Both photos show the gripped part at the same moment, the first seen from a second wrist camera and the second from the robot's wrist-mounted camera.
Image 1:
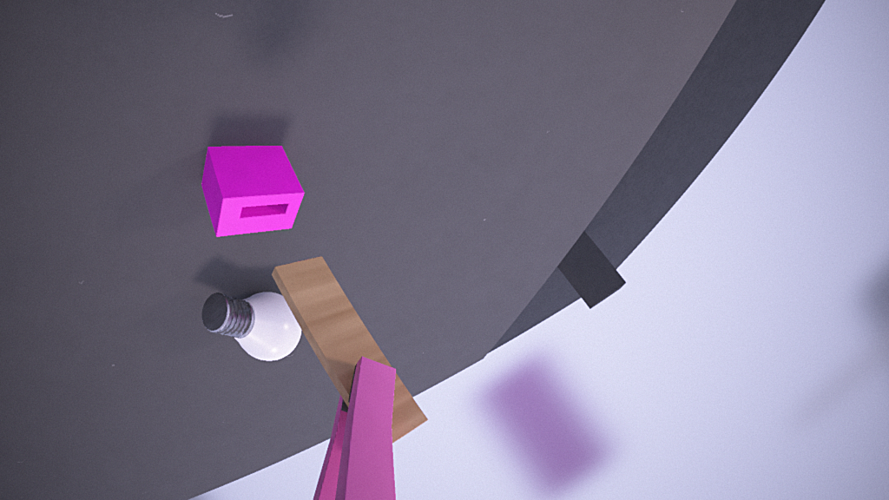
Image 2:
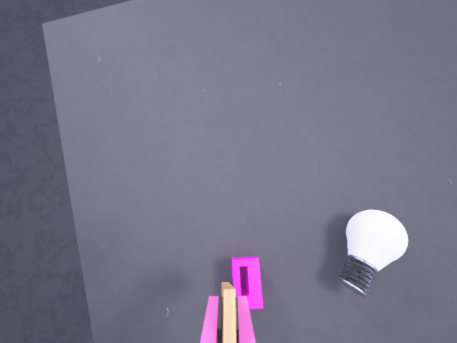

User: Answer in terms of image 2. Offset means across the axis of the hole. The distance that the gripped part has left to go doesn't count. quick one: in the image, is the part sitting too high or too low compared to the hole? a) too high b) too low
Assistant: b
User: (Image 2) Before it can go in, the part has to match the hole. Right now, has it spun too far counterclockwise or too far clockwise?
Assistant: clockwise
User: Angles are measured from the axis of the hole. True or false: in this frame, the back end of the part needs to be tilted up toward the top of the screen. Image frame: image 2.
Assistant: False
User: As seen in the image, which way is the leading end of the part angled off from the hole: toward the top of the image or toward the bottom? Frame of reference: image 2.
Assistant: bottom
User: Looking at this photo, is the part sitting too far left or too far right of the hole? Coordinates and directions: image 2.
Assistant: It's sitting too far left.
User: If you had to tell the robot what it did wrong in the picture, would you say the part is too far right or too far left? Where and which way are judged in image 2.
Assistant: I'd say it's too far left.
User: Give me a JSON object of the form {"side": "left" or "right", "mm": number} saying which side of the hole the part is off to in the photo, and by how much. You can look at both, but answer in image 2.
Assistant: {"side": "left", "mm": 16}
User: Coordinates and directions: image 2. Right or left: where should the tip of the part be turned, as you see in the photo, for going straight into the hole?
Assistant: right
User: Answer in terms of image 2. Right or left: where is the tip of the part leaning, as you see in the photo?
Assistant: left
